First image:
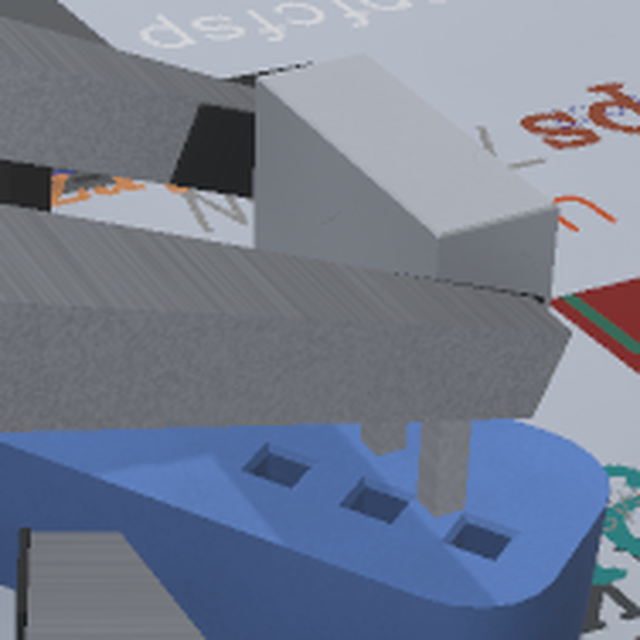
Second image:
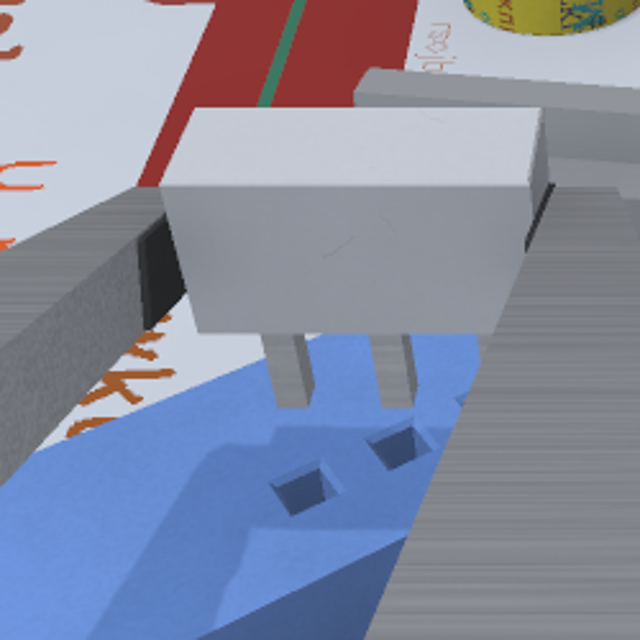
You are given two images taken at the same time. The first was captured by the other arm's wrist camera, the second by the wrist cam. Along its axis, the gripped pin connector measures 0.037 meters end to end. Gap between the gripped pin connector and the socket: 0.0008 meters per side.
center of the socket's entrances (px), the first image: (378, 500)
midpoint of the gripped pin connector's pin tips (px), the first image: (382, 443)
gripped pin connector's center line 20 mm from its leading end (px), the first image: (391, 284)
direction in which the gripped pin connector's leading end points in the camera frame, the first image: [0.03, 0.84, 0.54]
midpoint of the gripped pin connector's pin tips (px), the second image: (400, 396)
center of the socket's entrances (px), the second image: (402, 442)
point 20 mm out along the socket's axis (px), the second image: (385, 311)
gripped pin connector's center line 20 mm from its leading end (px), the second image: (378, 267)
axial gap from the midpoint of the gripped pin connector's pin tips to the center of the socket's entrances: 8.2 mm
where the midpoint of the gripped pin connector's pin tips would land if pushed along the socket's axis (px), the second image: (406, 448)
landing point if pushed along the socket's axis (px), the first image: (374, 505)
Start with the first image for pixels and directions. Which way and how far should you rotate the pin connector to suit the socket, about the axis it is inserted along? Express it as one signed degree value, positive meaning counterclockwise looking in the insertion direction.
+37°
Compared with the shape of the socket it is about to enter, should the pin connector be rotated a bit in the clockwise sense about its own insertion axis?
No
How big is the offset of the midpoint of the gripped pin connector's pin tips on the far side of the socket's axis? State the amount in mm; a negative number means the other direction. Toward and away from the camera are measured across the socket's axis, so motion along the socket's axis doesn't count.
-1.2
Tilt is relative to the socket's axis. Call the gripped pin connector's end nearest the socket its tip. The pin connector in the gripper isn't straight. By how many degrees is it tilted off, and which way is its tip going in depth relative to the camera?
2°, tip away from the camera
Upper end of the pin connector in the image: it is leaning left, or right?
left
